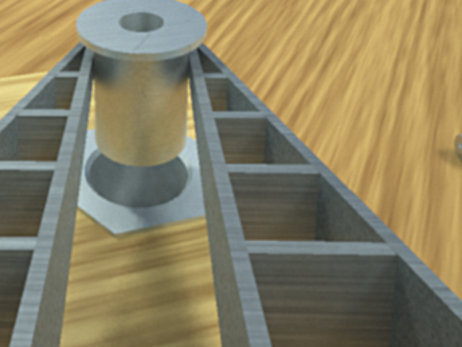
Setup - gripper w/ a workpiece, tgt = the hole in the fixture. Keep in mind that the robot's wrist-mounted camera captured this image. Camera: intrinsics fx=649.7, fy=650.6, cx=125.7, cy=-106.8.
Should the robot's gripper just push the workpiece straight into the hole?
Yes. It's lined up and straight, so slide it straight in.
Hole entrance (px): (138, 169)
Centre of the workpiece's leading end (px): (140, 136)
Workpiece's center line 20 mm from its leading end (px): (141, 69)
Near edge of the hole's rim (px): (138, 204)
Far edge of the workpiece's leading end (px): (140, 110)
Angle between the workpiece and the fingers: 87 deg
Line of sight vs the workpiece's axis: 55 deg
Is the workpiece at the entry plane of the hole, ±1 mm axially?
No
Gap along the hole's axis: 10.9 mm
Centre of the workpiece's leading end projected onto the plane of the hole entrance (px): (140, 171)
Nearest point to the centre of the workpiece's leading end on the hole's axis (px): (138, 134)
